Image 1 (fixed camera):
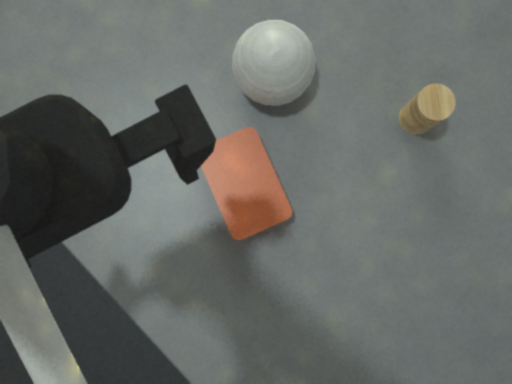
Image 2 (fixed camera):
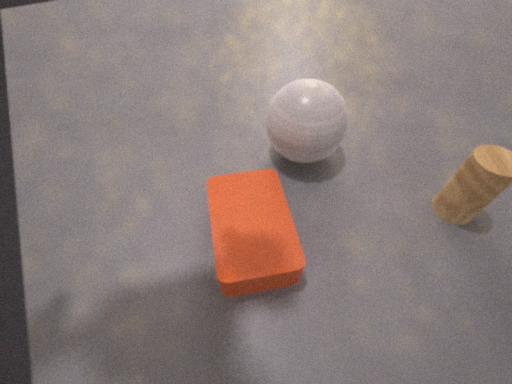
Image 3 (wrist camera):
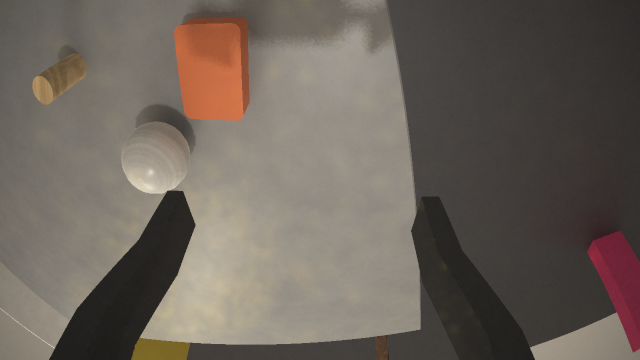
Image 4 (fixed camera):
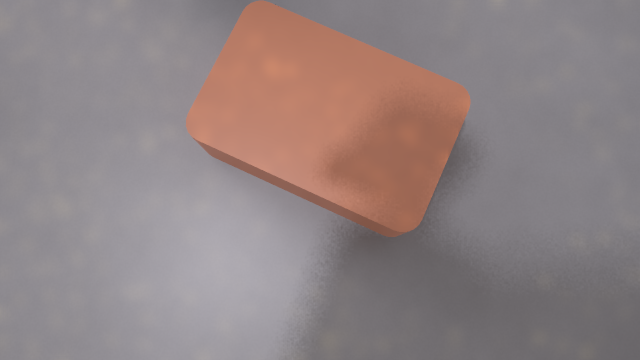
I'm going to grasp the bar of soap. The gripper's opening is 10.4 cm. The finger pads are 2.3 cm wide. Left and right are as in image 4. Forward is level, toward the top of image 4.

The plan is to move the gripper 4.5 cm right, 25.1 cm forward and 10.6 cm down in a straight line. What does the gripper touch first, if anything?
Nothing
